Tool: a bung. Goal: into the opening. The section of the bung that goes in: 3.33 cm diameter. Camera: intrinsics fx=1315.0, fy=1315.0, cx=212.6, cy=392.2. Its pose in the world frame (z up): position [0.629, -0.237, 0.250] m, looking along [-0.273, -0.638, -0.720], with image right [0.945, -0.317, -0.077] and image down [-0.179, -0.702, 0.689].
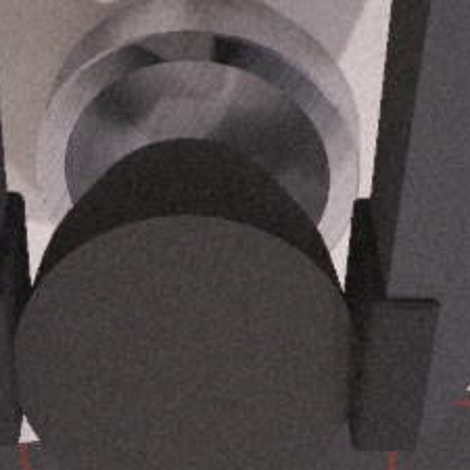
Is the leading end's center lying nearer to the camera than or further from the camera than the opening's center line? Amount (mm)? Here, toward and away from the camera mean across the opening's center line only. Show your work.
Leading end at (187,238), opening at (196,180)
Gap along the axis ≈ 12.8 mm
Pushed straight in, it lands at (196,177)
Its miss has a component of 2.4 px nearer to the camera
Scale that way ≈ 6.5 px/mm
Offset = 2.4 / 6.5 = 0.4 mm
Final answer: 0.4 mm nearer
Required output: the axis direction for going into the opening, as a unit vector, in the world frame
[0.00, 0.00, -1.00]
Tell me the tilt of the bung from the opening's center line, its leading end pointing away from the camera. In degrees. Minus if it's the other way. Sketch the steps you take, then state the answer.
Leading end at (187,238)
30 mm back along its center line: (186,372)
If it were straight, that would be at (161,412)
The difference has a component of 40.0 px nearer to the camera
At about 6.97 px/mm, that's 40.0 / 6.97 = 5.7 mm
Its back end leans asin(5.7 / 30) = 11° that way, so its leading end points further from the camera
Final answer: 11
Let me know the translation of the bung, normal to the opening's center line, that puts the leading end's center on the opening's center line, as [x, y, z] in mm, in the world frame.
[-0.1, -0.4, 0.0]
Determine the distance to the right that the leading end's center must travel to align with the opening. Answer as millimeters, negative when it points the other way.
0.1
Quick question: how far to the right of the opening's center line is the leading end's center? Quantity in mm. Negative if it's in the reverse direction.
-0.1
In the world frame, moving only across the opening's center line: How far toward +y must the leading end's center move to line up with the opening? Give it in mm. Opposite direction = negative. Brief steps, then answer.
Move to the right ≈ 0.1 mm, along [0.90, -0.44, 0.00]
Move further from the camera ≈ 0.4 mm, along [-0.44, -0.90, 0.00]
y: 0.1 × -0.44 + 0.4 × -0.9 = -0.4 mm
Final answer: -0.4
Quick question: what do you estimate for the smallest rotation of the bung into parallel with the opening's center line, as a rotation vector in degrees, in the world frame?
[8, -8, 0]
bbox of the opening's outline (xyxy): [64, 61, 329, 283]
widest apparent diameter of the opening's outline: 266 px
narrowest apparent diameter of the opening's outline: 221 px
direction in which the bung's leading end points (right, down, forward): [-0.01, -0.55, 0.84]
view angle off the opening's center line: 35 degrees
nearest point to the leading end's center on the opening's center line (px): (187,241)
